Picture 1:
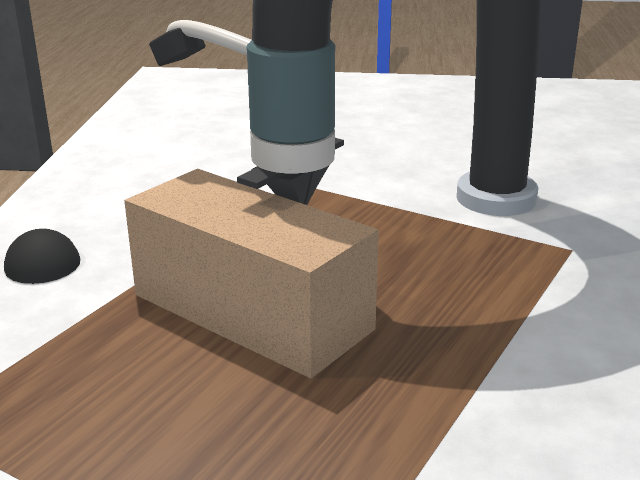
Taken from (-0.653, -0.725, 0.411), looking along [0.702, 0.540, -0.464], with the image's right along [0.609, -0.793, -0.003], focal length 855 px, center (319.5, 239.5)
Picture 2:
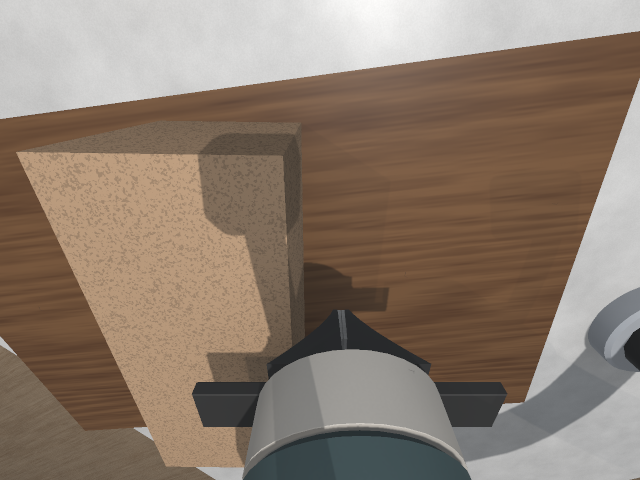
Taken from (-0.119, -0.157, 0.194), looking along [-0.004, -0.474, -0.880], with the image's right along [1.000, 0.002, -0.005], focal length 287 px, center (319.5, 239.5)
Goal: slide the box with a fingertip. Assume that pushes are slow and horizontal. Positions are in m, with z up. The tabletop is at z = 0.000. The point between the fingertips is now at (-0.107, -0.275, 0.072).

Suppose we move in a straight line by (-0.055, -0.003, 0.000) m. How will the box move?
It slides along with almost no turn.

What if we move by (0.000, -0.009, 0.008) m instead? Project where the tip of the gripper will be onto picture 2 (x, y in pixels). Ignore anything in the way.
(340, 342)

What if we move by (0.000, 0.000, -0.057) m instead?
(336, 265)

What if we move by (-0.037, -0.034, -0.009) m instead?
(281, 348)

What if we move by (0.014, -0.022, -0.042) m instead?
(355, 301)

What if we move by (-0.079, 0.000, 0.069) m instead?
(132, 456)

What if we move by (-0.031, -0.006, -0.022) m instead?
(290, 302)

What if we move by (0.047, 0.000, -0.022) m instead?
(412, 295)

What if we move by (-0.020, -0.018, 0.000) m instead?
(305, 342)
